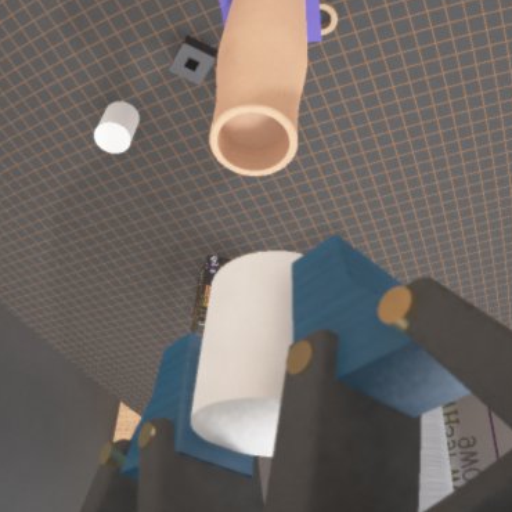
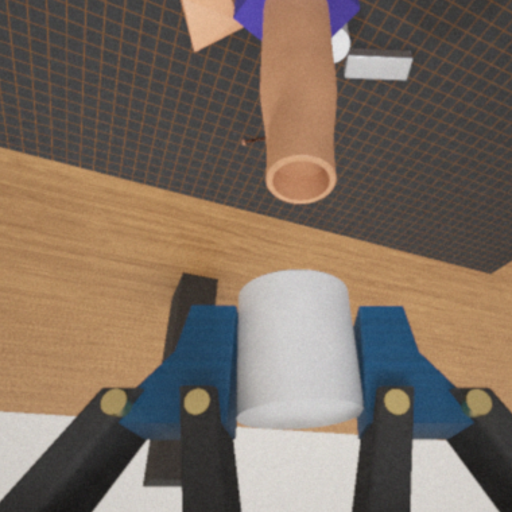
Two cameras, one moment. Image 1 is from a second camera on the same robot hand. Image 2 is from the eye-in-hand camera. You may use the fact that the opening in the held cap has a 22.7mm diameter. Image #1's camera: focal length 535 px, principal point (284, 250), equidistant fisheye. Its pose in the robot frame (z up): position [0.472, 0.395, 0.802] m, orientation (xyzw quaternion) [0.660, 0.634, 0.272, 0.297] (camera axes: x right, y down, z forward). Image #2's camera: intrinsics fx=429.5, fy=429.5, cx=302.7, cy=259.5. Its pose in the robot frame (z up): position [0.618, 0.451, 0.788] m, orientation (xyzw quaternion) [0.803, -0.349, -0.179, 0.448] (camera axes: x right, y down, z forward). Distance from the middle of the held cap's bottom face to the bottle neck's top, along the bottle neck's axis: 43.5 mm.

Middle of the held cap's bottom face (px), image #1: (280, 294)
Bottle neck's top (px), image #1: (253, 142)
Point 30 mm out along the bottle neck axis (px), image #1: (244, 231)
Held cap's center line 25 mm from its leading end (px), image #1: (271, 418)
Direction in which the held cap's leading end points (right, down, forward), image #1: [0.05, -0.76, 0.65]
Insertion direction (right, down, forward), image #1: [0.02, -0.74, 0.68]
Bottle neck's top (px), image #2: (301, 181)
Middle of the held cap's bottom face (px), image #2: (293, 296)
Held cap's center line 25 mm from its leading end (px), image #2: (300, 404)
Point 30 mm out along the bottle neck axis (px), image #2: (303, 265)
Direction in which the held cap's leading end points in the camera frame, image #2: [-0.07, -0.84, 0.53]
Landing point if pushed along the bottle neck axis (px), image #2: (291, 164)
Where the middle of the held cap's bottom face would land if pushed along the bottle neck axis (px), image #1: (284, 153)

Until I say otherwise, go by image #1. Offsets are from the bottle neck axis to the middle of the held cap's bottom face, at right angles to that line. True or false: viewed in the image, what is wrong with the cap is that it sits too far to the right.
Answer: True

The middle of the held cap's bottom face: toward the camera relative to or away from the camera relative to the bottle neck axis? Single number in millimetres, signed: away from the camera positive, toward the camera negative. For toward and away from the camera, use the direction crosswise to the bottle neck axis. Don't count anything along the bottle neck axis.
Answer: 3

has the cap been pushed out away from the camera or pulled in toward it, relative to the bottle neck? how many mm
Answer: pushed out away from the camera, 3 mm

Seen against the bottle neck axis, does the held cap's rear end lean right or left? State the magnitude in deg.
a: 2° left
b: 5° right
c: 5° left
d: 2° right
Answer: a

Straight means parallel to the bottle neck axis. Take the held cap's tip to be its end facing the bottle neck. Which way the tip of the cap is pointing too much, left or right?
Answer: It points too much to the right.

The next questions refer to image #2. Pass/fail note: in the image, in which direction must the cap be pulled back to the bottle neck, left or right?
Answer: Right

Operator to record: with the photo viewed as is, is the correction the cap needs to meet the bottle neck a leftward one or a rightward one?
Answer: Rightward

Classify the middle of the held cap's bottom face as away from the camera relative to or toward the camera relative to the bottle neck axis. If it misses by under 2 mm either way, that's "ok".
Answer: Toward

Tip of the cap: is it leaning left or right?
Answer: Left.

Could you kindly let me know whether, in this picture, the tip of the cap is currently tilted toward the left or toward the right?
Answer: The tip is tilted toward the left.
